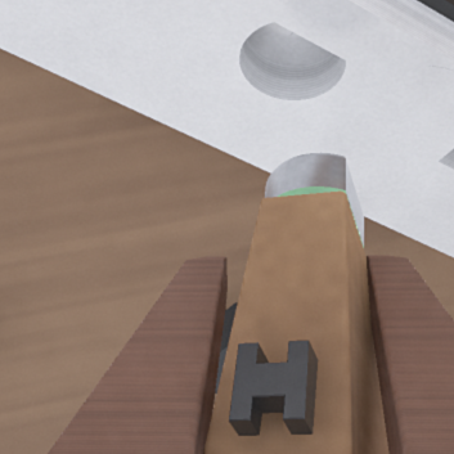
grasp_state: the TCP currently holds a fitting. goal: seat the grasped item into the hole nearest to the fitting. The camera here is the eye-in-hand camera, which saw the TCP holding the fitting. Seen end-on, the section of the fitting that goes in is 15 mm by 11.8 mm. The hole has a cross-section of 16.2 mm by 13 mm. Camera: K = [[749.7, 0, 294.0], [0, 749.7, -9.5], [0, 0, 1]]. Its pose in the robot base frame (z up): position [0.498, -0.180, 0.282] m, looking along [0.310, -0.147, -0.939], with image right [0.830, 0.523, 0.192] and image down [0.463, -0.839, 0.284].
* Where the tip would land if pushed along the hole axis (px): (323, 79)
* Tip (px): (323, 187)
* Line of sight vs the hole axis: 41.8°

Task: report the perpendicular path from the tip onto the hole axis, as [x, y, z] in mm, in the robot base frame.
[-5.8, 0.2, 0.1]

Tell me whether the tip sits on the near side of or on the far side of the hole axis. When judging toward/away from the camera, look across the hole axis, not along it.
Far side

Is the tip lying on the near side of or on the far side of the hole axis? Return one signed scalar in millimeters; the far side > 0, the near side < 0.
3

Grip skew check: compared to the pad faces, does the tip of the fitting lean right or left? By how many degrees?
4.2° right
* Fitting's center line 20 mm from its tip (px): (316, 338)

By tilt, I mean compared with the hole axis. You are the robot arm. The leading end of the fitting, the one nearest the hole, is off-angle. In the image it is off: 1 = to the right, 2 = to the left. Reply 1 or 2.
1

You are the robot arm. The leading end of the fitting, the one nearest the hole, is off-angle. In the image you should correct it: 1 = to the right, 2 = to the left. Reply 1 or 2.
2

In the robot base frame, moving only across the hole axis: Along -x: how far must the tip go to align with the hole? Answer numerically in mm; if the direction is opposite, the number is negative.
6

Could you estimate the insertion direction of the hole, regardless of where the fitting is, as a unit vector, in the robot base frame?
[0.00, 0.40, -0.92]

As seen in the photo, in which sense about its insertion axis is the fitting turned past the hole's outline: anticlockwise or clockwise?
clockwise

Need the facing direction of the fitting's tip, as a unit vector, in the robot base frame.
[0.00, 0.45, -0.89]
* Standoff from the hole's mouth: 21 mm

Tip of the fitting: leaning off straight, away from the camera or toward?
Toward

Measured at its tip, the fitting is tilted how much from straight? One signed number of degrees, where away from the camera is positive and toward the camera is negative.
-2.8°
